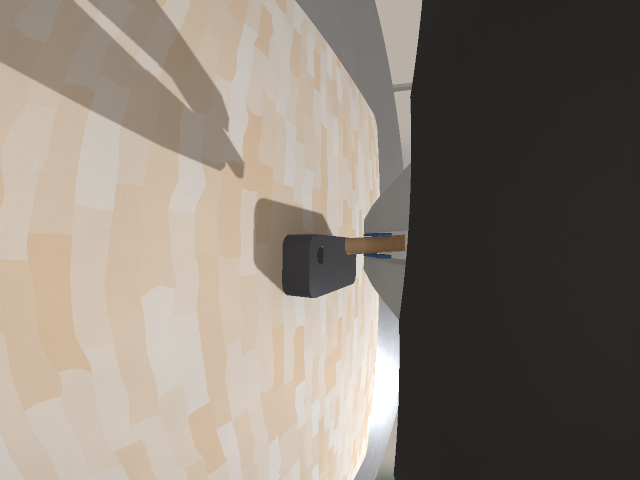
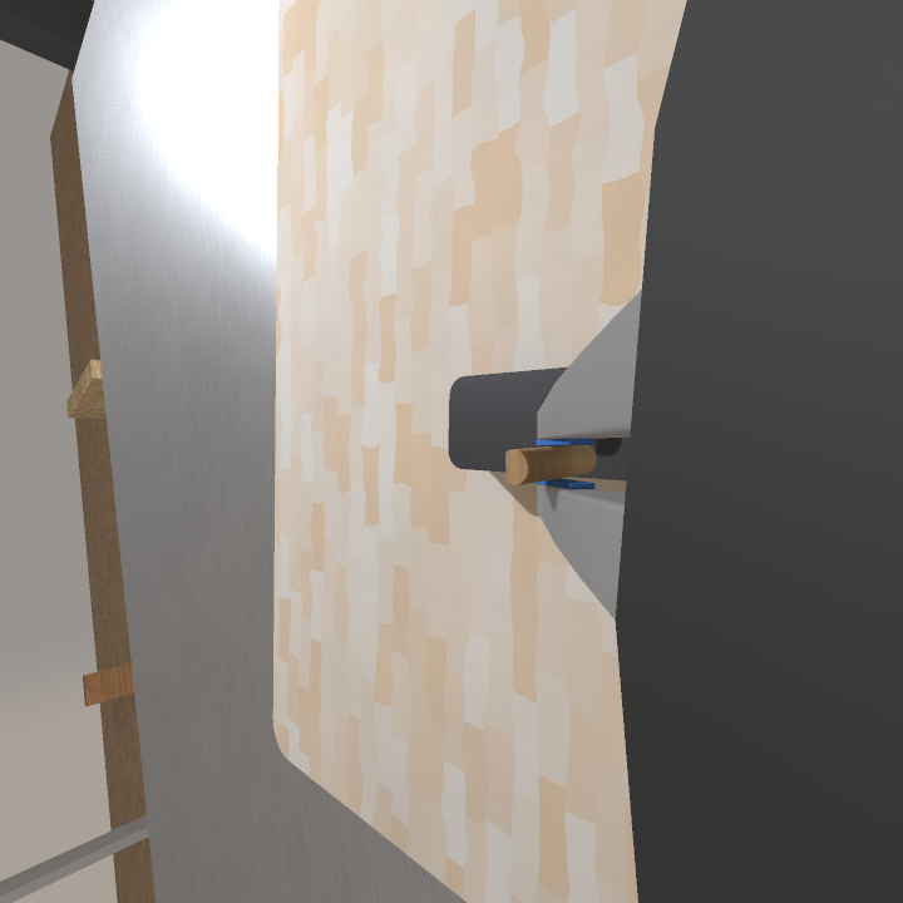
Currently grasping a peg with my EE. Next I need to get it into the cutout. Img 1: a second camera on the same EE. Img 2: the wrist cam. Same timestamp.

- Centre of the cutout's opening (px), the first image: (321, 255)
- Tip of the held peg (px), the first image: (347, 246)
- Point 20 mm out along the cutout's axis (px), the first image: (360, 256)
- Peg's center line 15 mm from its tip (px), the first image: (379, 244)
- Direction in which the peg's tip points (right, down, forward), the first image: [-0.91, 0.06, 0.40]
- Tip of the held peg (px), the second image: (582, 458)
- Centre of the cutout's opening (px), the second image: (605, 441)
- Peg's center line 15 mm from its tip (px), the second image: (547, 463)
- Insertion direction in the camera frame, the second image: [0.68, 0.00, 0.73]
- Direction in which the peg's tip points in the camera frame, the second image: [0.70, -0.06, 0.71]
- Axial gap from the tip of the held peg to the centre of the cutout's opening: 14 mm
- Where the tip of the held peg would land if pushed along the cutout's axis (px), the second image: (609, 458)
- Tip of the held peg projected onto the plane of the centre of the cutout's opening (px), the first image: (320, 246)

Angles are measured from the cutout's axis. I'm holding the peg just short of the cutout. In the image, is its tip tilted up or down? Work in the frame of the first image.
Down

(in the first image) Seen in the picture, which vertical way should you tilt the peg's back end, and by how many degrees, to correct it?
Down, 3.3°

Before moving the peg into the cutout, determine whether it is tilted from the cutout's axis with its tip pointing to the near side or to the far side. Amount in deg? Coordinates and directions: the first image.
Near side, 1.3 degrees

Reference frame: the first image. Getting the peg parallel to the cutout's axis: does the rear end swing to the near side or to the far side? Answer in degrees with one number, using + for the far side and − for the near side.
-1.3

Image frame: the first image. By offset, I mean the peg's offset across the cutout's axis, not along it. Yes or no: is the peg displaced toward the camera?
Yes

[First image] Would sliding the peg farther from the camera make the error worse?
No

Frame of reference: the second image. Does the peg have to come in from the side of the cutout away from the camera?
No

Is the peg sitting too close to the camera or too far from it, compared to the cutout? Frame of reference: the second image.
Too close
